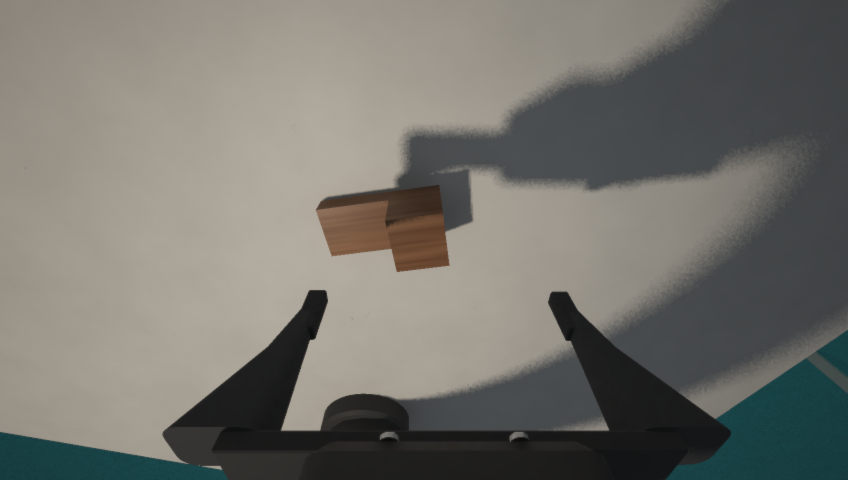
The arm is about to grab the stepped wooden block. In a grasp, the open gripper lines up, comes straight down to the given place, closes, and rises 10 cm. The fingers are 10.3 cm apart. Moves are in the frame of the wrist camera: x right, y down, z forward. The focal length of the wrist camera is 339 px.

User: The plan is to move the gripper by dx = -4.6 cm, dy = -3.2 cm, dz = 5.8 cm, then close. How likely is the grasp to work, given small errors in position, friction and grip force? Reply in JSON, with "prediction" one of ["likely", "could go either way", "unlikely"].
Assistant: {"prediction": "could go either way"}
